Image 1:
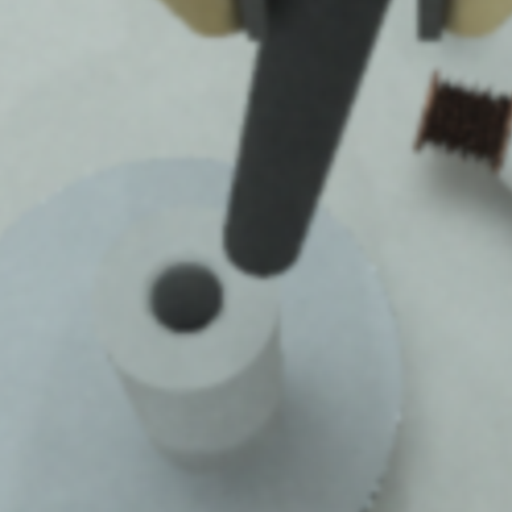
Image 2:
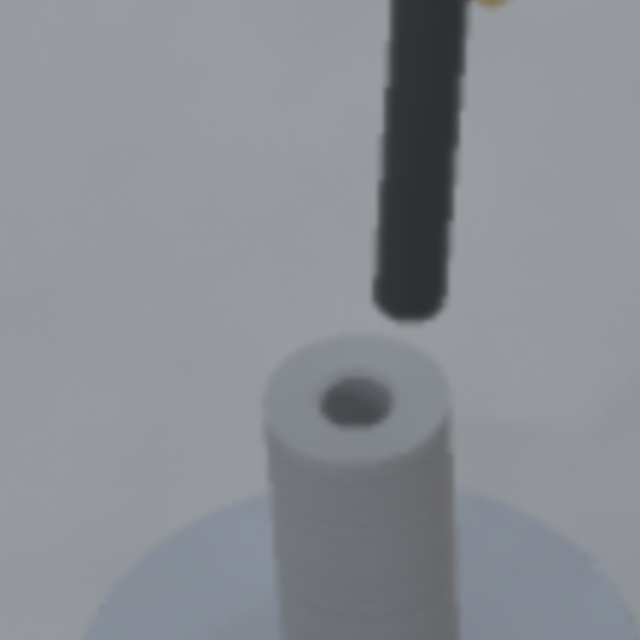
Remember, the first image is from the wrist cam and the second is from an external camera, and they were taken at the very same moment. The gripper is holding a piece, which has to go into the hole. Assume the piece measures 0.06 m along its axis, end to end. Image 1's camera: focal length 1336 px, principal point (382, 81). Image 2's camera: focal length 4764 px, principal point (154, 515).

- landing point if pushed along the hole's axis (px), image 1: (266, 299)
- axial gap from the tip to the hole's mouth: 19.9 mm

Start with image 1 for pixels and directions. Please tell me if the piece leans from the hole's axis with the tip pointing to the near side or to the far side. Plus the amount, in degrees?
1 degree to the far side

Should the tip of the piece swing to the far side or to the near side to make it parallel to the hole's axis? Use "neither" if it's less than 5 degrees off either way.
neither
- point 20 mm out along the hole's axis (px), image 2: (348, 260)

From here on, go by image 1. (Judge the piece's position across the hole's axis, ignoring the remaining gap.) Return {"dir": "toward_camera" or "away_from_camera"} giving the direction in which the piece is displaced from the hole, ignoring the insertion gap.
{"dir": "toward_camera"}

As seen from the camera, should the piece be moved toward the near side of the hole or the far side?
far
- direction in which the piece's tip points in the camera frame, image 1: [-0.17, 0.43, 0.89]
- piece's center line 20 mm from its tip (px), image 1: (284, 158)
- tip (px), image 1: (262, 238)
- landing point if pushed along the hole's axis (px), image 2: (415, 433)
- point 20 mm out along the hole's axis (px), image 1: (171, 232)
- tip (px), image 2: (409, 296)
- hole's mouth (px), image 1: (186, 295)
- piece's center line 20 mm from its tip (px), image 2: (419, 160)

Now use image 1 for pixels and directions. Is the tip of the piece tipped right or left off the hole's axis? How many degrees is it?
6 degrees left
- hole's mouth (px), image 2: (356, 398)

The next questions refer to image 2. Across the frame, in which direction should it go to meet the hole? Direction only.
left

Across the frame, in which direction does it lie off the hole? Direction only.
right
